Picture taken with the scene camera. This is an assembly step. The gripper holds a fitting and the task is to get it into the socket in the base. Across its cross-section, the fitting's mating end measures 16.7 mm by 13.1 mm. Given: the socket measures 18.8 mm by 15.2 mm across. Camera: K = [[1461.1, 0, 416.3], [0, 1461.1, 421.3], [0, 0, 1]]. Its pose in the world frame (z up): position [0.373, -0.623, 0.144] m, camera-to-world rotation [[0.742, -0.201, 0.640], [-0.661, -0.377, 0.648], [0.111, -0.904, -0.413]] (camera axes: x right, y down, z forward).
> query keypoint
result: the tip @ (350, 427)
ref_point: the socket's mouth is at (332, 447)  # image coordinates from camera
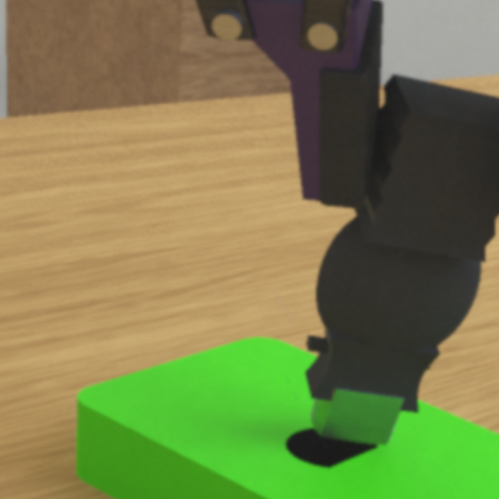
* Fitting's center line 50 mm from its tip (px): (424, 207)
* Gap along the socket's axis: 3.7 mm
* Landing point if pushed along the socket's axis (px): (348, 444)

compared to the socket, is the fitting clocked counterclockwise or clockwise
clockwise

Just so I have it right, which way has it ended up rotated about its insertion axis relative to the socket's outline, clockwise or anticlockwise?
Clockwise

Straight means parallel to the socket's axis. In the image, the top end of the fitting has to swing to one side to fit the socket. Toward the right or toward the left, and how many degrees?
Toward the left, 10.7°

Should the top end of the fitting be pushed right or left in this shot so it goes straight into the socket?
Left.

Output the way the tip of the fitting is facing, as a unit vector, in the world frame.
[-0.05, 0.23, -0.97]

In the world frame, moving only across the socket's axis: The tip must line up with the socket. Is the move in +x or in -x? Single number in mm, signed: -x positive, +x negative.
+3.6

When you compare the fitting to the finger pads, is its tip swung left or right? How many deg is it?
Left, 12.9°

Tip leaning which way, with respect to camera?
Away from the camera.

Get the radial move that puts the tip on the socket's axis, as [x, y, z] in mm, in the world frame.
[-3.6, 0.5, 0.0]
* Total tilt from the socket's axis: 13.6°
